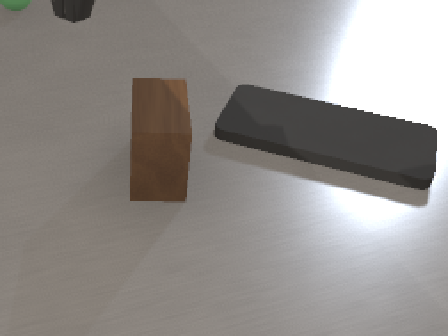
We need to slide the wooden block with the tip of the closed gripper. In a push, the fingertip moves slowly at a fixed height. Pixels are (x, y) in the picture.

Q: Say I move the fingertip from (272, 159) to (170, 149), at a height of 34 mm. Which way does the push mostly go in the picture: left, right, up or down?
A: left

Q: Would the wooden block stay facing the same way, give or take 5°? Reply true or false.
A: false
